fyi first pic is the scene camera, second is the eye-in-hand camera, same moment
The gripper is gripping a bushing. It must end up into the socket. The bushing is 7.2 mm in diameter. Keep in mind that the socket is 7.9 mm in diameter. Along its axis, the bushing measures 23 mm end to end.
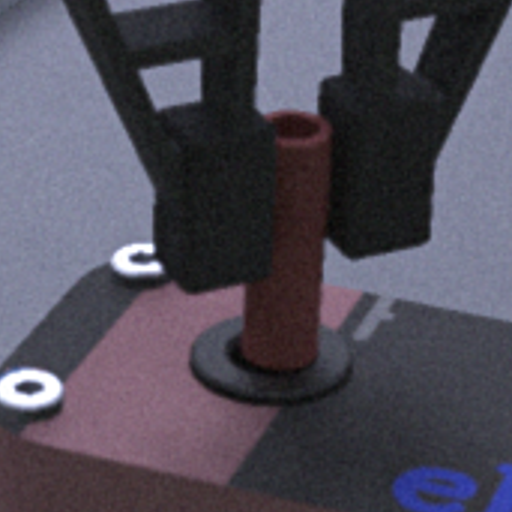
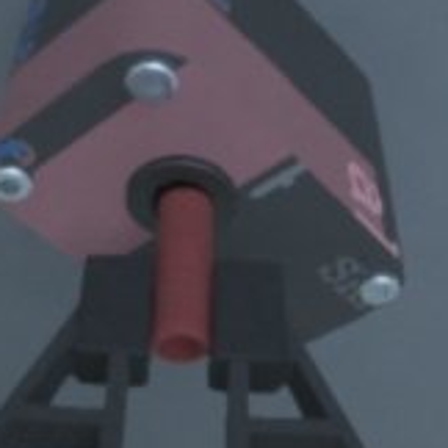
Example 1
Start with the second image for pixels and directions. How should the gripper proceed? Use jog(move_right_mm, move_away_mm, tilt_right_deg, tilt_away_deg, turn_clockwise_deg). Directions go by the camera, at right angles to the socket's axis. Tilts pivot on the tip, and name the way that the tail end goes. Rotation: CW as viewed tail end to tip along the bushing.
jog(-0.7, -0.3, -1, -2, 0)
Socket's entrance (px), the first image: (271, 351)
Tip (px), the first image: (279, 348)
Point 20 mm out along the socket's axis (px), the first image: (277, 160)
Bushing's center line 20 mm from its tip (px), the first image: (291, 160)
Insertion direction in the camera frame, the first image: [-0.03, 0.89, 0.46]
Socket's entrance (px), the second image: (180, 204)
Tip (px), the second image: (185, 207)
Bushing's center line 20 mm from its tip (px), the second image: (181, 325)
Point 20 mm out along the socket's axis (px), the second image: (174, 318)
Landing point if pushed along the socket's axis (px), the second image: (185, 205)
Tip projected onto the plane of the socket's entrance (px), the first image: (279, 351)
